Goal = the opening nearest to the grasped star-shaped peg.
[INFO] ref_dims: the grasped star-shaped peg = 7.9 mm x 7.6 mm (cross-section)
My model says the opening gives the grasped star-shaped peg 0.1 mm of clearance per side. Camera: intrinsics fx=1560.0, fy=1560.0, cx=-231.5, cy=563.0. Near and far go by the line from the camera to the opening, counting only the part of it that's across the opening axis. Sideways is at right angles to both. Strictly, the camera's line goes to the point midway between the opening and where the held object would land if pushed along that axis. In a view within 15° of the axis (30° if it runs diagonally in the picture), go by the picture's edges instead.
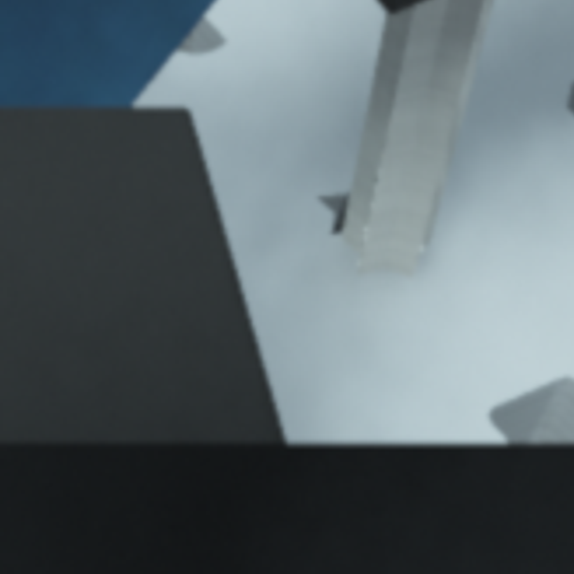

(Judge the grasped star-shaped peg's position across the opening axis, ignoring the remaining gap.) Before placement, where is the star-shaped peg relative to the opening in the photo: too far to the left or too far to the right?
It's too far to the right.
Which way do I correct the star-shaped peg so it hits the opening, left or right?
left
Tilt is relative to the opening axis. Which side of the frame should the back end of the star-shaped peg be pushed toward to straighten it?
Right
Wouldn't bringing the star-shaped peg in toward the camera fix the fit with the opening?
No
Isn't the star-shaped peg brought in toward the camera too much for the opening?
Yes
